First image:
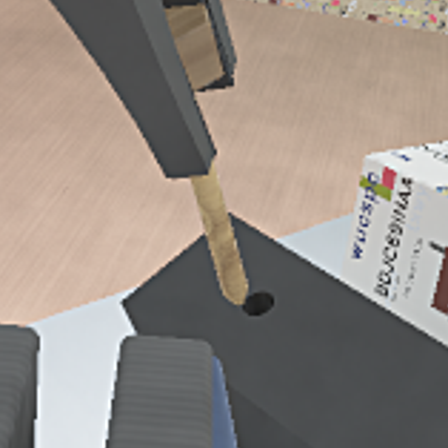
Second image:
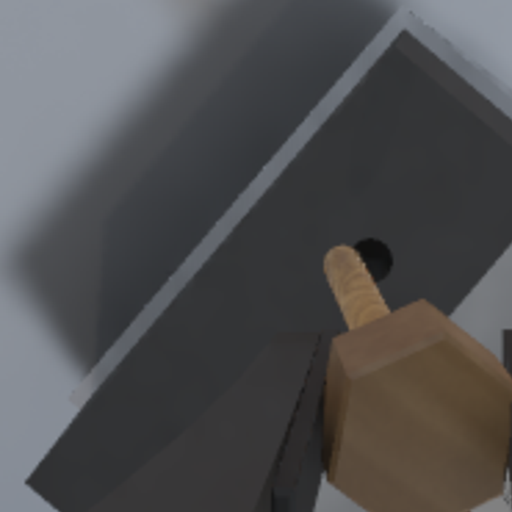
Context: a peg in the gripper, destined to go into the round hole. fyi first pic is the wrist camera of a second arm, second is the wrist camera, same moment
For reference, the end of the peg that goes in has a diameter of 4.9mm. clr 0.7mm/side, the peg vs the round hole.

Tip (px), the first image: (238, 302)
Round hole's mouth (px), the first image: (258, 303)
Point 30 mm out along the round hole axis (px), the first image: (212, 190)
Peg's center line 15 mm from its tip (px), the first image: (219, 234)
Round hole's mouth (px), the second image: (370, 260)
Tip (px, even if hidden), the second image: (338, 257)
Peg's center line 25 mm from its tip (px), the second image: (369, 319)
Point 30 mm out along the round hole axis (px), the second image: (351, 338)
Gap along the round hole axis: 0.49 cm
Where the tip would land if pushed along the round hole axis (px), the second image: (342, 247)
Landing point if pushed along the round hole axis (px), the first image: (246, 319)
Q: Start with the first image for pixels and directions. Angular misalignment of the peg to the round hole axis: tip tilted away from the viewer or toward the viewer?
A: Toward
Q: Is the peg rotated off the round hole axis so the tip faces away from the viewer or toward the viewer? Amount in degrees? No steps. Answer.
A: 12° toward
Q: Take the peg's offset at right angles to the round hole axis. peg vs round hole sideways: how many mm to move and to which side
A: 3.3 mm, right
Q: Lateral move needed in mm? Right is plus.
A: 3.3 mm
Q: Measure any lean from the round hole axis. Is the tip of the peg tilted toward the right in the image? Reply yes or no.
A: no
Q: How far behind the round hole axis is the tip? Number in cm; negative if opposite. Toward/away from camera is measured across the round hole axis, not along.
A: -0.27
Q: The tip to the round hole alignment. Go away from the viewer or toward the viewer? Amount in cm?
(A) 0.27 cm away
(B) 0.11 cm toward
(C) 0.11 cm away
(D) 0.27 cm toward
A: A
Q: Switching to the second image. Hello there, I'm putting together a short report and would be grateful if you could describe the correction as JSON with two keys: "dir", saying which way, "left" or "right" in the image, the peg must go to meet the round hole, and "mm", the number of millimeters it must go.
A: {"dir": "right", "mm": 4.2}
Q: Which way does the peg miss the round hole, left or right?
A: left
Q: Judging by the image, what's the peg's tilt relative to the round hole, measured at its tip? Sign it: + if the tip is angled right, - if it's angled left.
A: -13°
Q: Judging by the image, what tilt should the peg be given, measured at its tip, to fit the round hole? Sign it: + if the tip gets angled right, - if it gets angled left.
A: 13°
